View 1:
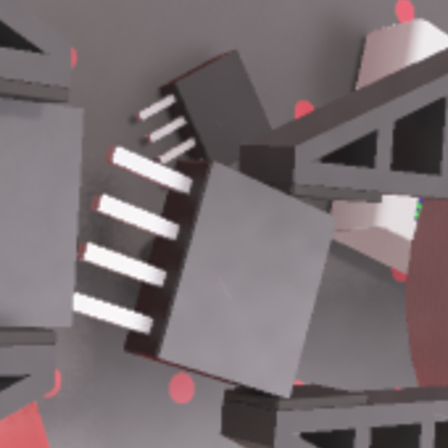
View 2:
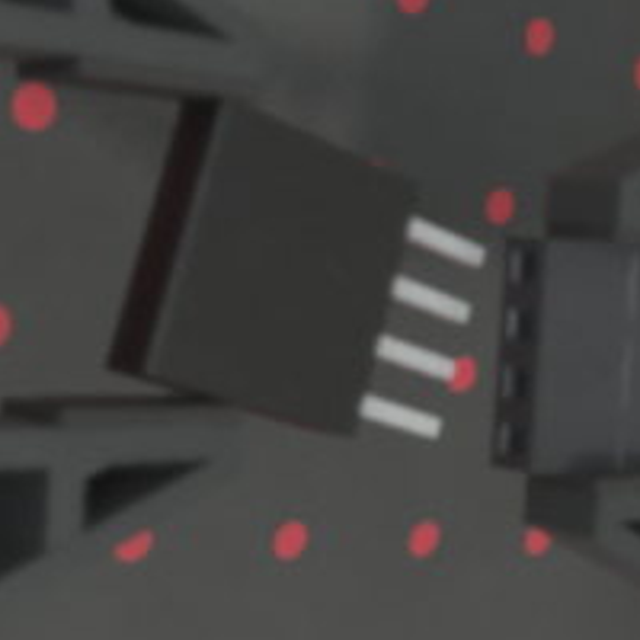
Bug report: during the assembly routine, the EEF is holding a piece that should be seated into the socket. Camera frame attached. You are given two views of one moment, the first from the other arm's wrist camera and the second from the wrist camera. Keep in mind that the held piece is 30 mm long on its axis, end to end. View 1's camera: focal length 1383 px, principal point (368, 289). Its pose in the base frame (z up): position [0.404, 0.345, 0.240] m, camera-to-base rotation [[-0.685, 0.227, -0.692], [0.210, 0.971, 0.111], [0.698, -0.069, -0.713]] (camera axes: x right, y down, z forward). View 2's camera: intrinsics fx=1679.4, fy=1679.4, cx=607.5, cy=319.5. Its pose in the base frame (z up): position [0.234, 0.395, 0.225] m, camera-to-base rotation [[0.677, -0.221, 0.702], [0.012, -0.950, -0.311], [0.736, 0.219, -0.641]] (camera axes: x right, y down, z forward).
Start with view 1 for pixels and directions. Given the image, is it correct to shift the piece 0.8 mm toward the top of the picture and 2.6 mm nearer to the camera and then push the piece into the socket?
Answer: Not yet. Tilt the piece's tail end 15° toward the top of the picture, pivoting on its leading end. Then make that move, and slide it straight in.
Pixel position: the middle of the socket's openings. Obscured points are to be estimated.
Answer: (62, 216)
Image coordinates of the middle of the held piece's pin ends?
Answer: (89, 226)
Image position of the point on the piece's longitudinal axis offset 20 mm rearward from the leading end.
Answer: (233, 281)
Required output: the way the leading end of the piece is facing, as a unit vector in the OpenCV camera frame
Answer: [-0.65, -0.27, -0.71]
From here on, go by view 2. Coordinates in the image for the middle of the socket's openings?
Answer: (518, 354)
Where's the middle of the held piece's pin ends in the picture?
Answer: (454, 341)
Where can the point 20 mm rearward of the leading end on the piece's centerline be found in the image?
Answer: (272, 272)
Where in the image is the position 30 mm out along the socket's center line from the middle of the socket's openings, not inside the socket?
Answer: (224, 351)
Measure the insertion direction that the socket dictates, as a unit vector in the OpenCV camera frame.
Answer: [0.69, 0.02, 0.72]
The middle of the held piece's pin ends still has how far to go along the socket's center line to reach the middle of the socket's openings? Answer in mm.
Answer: 5.1 mm
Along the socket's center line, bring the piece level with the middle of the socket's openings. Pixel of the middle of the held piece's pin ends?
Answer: (498, 342)
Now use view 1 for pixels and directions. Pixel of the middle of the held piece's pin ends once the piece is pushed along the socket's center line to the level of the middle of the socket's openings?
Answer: (45, 223)
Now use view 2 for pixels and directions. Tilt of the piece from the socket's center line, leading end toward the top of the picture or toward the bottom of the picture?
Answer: Down
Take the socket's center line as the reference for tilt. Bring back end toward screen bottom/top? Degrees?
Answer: Toward screen bottom, 15°
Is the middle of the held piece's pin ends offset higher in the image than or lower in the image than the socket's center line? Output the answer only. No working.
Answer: Higher
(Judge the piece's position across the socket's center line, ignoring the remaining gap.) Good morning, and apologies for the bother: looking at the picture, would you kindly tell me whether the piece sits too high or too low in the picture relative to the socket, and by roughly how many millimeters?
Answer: Too high, by 1.0 mm
